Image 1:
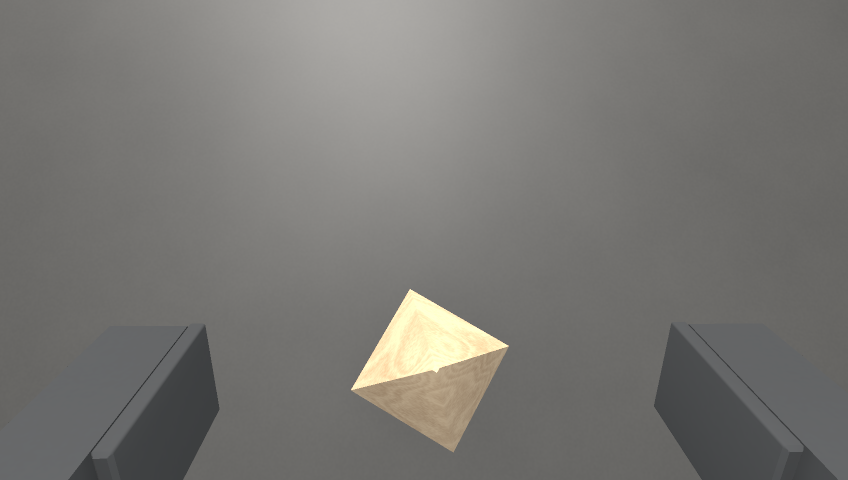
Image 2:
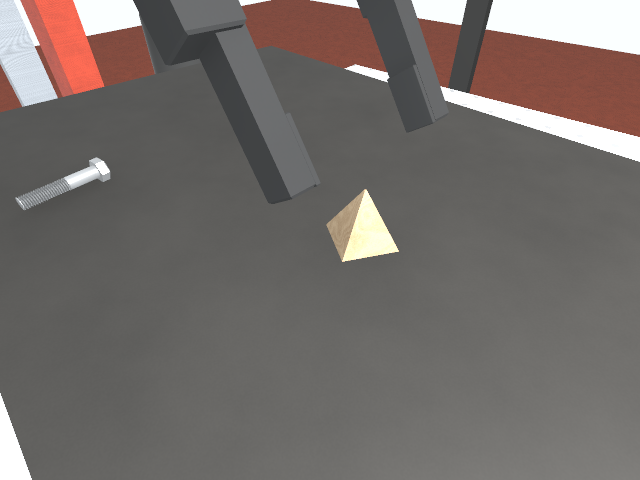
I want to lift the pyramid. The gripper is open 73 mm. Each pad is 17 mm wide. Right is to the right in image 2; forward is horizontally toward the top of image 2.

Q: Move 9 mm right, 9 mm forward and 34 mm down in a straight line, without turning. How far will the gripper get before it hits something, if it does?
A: All the way
